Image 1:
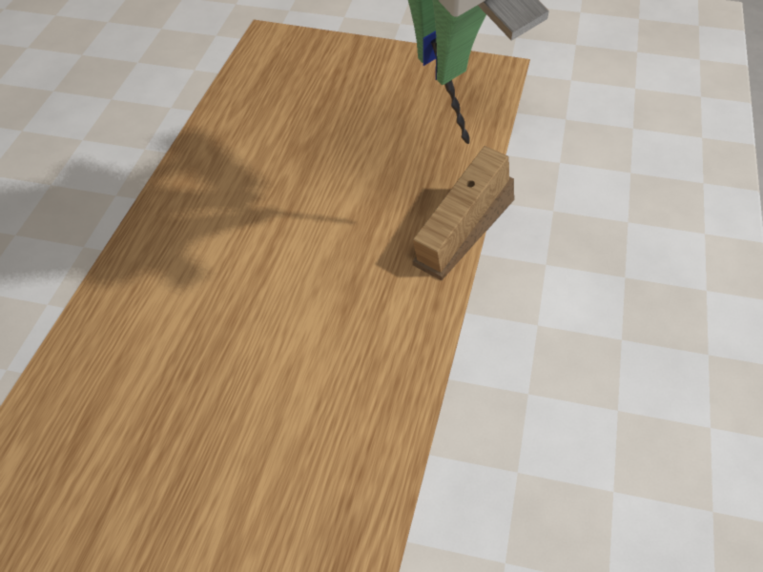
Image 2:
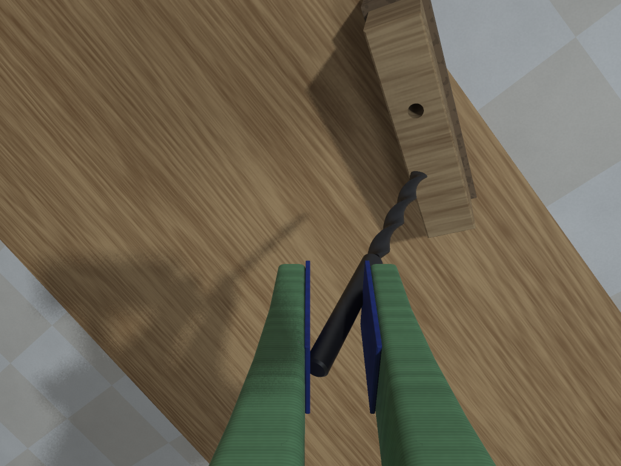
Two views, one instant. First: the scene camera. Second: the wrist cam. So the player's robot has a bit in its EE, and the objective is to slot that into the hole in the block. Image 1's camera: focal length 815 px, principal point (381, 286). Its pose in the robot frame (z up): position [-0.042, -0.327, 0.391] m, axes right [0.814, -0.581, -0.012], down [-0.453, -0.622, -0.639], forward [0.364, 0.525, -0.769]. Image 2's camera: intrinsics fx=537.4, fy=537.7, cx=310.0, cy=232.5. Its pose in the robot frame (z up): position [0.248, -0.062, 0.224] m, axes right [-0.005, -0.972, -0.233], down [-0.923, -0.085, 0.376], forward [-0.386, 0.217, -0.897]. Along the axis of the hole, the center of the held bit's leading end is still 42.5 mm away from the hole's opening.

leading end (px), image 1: (467, 142)
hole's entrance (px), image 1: (470, 183)
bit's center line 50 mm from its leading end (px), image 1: (444, 71)
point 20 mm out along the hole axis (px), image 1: (469, 164)
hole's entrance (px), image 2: (415, 110)
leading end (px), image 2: (419, 174)
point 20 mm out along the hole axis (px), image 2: (415, 136)
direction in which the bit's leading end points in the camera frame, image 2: [0.40, -0.56, 0.72]
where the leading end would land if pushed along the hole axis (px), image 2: (418, 112)
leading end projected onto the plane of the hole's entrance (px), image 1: (470, 185)
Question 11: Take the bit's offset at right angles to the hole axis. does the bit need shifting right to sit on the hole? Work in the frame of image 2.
no
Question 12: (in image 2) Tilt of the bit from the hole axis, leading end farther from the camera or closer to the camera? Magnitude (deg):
closer, 0.3 degrees
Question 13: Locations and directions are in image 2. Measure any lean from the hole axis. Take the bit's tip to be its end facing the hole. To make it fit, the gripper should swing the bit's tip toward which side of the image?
Left
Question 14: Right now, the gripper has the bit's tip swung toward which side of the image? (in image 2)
Right
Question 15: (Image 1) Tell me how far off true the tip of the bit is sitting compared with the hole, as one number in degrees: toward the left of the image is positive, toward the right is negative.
-9.7°
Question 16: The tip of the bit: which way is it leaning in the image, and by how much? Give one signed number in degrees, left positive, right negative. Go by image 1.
-9.7°
